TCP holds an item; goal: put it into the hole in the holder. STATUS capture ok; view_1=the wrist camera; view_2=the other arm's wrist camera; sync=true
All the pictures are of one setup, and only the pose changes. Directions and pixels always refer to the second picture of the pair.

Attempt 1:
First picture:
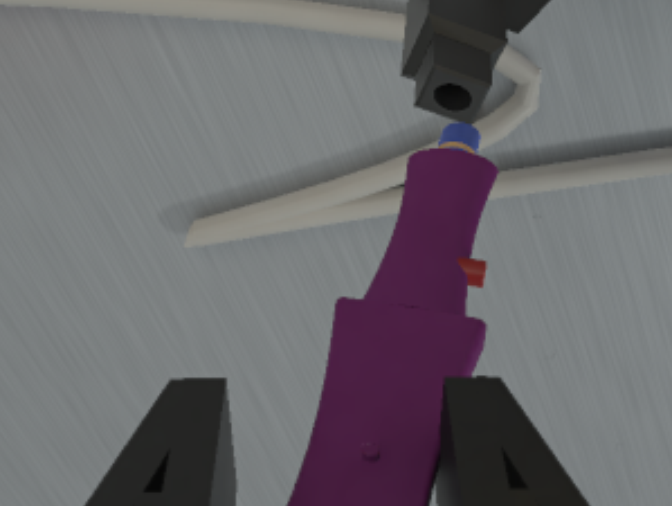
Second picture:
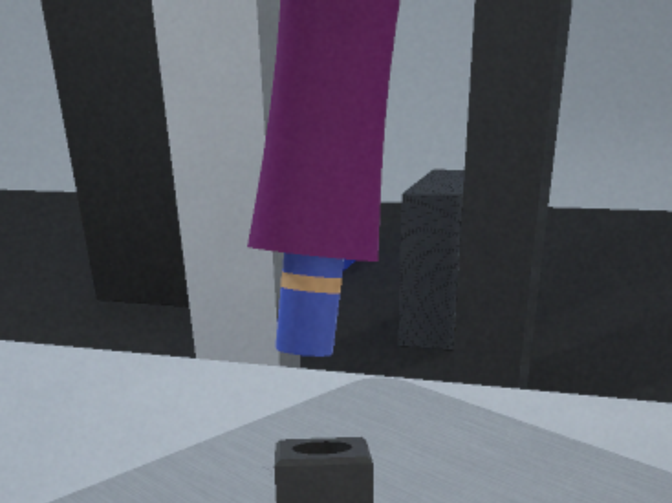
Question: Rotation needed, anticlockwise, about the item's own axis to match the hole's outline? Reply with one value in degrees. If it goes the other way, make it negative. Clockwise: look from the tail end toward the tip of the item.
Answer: -19
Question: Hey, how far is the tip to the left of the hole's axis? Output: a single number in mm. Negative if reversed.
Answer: +1.1
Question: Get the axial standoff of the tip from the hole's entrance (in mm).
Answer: 7.0 mm

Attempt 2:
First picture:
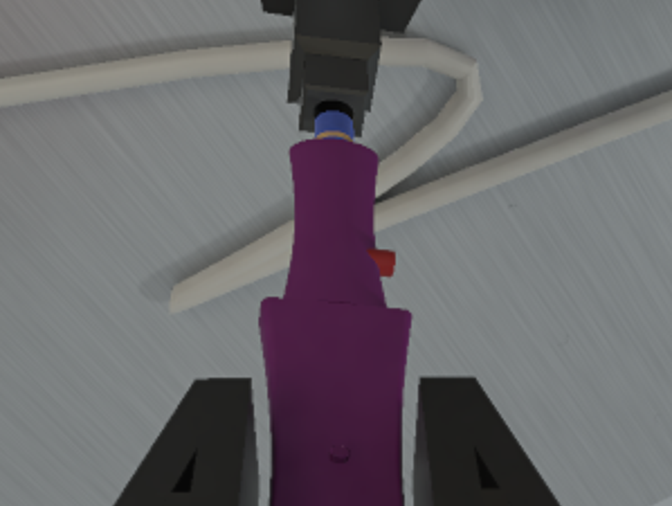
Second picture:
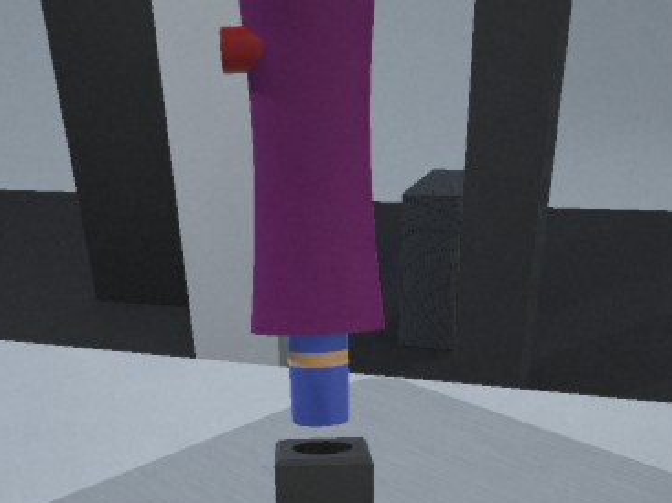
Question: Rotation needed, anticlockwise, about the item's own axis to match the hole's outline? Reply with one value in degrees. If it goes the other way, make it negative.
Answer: 0
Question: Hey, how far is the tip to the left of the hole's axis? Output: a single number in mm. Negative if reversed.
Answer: +0.1
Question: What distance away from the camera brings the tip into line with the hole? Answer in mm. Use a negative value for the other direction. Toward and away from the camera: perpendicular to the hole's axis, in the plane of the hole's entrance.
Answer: 0.0
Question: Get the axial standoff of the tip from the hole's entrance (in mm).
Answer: 2.0 mm

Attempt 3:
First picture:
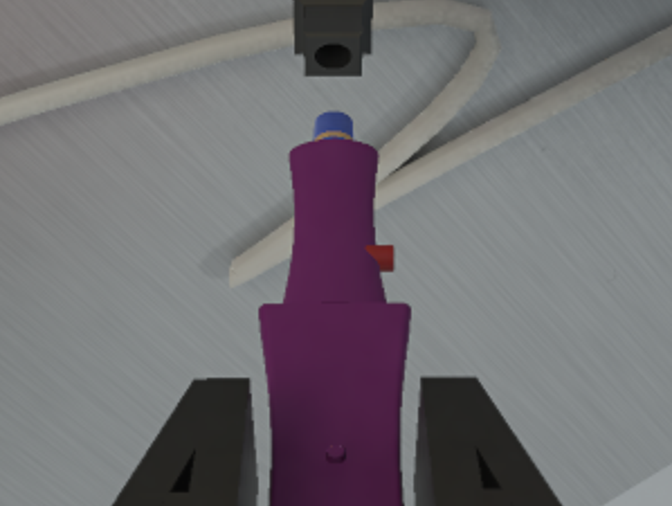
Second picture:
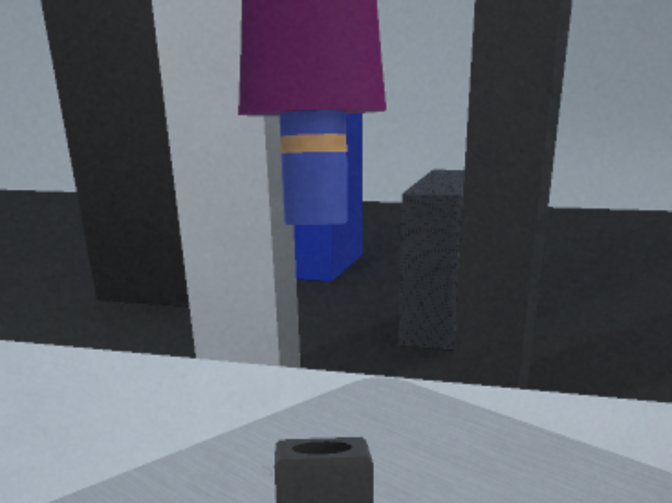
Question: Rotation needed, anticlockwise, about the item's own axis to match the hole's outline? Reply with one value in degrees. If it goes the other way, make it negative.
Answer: 0
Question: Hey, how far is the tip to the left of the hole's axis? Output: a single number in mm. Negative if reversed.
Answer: 0.0
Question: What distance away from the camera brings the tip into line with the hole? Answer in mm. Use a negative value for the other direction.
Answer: 0.0
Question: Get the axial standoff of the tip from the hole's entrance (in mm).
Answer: 15.4 mm

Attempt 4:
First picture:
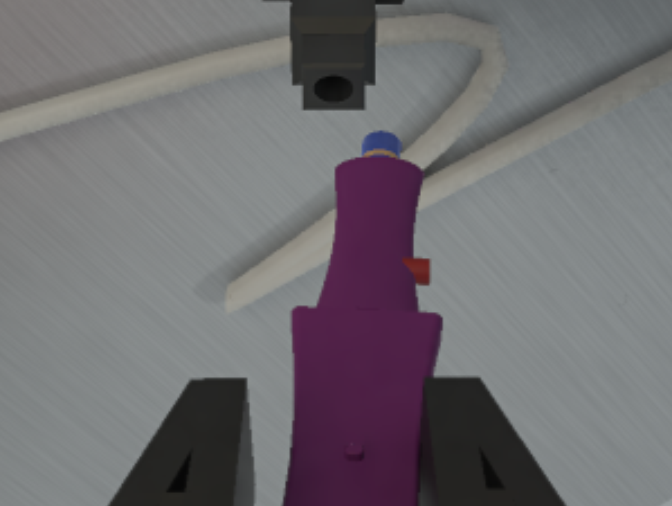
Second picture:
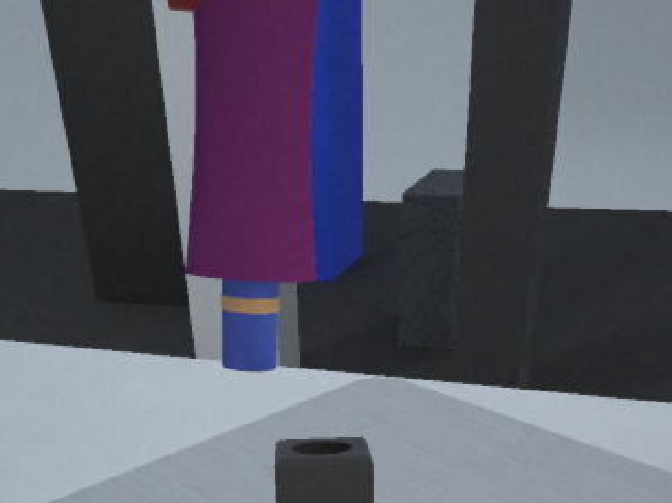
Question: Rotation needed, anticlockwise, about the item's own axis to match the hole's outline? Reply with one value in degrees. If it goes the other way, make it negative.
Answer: 0
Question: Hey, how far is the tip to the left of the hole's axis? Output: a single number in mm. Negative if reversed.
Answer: +5.2
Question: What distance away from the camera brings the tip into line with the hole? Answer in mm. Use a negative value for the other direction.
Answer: -3.8
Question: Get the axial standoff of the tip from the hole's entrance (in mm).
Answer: 5.4 mm

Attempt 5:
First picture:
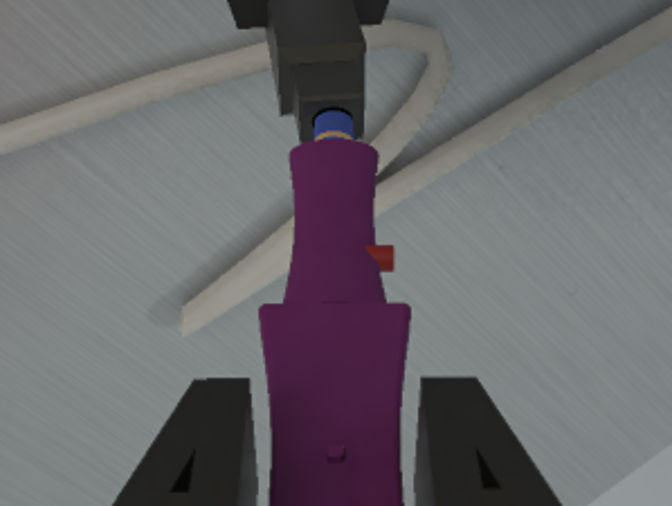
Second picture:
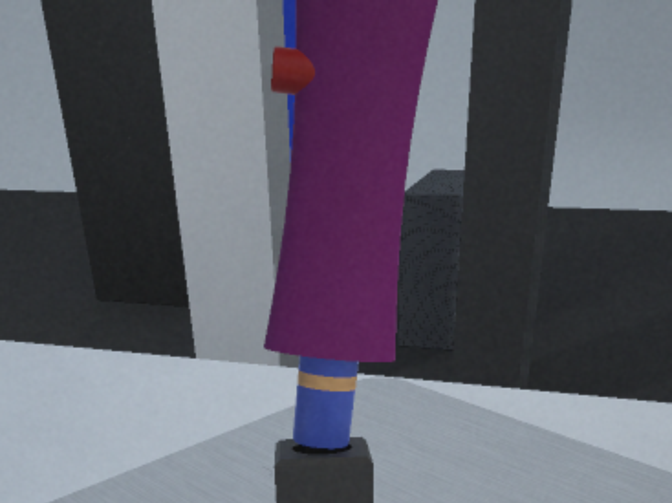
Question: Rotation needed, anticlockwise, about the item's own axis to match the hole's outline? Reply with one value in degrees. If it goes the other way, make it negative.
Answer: 0
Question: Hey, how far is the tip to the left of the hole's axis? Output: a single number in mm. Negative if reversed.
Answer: +0.1
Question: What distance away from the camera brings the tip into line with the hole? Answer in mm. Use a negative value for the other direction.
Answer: 0.0
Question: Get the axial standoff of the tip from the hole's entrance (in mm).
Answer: 0.4 mm

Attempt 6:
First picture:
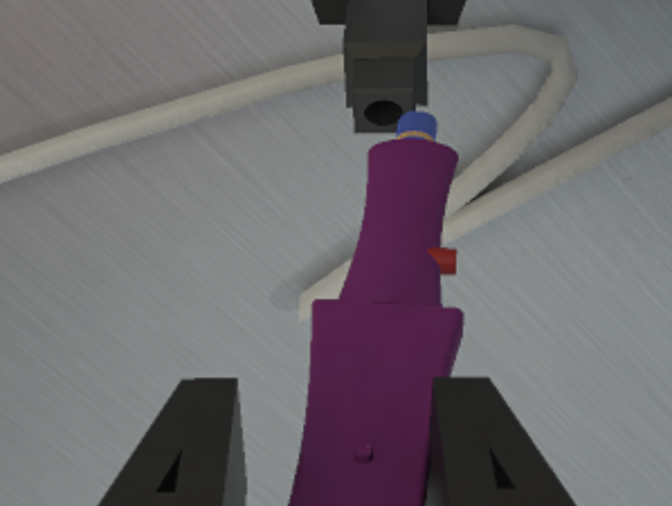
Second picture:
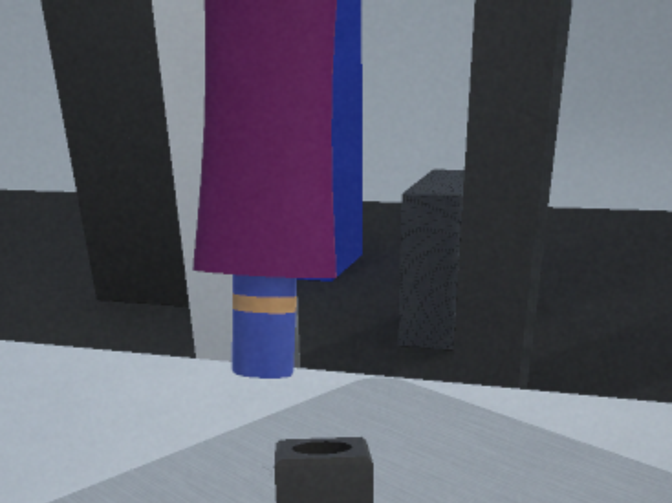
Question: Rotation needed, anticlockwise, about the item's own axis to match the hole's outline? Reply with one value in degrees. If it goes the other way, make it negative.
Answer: +1
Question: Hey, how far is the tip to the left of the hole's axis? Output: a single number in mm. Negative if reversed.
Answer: +4.0
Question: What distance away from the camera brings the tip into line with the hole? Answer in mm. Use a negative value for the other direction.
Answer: +2.3
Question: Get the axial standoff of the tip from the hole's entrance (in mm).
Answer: 6.1 mm
